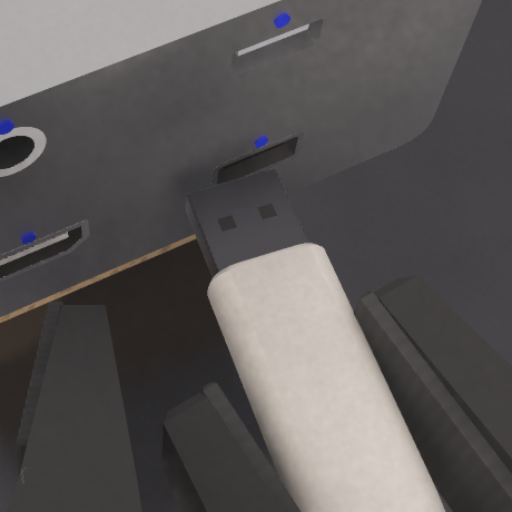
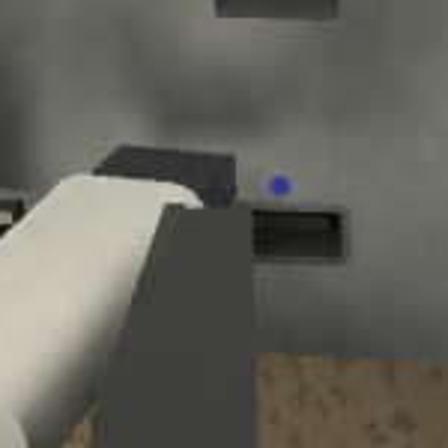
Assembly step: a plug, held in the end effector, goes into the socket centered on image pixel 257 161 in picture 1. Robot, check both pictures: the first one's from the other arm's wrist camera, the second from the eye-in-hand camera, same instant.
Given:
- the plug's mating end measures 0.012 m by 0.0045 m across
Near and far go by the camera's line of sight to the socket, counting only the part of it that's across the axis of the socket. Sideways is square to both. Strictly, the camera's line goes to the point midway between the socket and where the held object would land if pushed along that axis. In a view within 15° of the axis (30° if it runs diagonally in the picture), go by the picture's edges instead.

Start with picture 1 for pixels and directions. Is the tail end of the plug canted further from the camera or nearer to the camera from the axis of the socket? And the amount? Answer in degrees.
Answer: Nearer, 3°
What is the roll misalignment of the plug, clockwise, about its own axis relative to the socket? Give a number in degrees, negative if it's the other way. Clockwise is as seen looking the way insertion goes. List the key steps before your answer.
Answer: Across its leading end, its midline runs from [185, 201] to [273, 176]
Matched to the socket, that would run from [185, 201] to [273, 176]
So it's rolled about 0°
=> 0
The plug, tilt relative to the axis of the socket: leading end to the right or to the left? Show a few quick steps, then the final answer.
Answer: Leading end at [229, 188]
30 mm back along its center line: [322, 404]
If it were straight, that would be at [352, 392]
The difference has a component of 31.5 px to the left
At about 8.77 px/mm, that's 31.5 / 8.77 = 3.6 mm
Its tail end leans asin(3.6 / 30) = 7° that way, so its leading end points to the right
=> Right
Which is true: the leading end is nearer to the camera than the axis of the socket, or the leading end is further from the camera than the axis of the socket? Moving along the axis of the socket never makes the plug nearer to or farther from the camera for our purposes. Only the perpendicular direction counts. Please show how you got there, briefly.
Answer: Picture 1: leading end at [229, 188], socket at [257, 161]
Picture 2: leading end at [178, 170], socket at [281, 233]
Let g be the gap along the axis, d the offset away from picture 1's camera, and s the offset to the right in picture 1
s ≈ -5.0 mm
In picture 1 it looks 1.1 mm out along the axis: 0.9 g + 0.43 d + 0.01 s = 1.1
In picture 2 it looks -11.5 mm across the axis (right is positive): 0.64 d + 0.77 s = -11.5
Solving: g = 7.0 mm, d = -12.0 mm
=> Nearer
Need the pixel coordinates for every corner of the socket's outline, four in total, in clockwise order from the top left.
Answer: [218, 168], [298, 135], [294, 155], [216, 187]
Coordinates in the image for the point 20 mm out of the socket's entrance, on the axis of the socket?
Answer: [329, 277]
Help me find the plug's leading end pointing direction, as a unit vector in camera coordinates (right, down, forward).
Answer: [-0.32, -0.82, 0.48]
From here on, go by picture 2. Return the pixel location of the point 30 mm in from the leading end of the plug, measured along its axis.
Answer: [47, 314]
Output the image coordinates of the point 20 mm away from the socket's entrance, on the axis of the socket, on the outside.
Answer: [245, 327]
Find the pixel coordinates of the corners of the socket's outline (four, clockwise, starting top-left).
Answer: [220, 208], [342, 212], [342, 258], [221, 253]
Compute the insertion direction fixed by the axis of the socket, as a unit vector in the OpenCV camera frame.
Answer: [0.08, -0.31, 0.95]
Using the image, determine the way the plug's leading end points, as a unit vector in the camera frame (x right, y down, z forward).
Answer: [0.21, -0.30, 0.93]
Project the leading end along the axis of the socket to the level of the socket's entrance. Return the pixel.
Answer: [193, 143]
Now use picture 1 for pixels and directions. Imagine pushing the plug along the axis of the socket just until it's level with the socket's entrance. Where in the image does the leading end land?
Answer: [204, 147]
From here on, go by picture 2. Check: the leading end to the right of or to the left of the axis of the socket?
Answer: Left
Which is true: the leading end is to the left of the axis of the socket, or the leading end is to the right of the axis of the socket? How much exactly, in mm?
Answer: Left, 12.0 mm
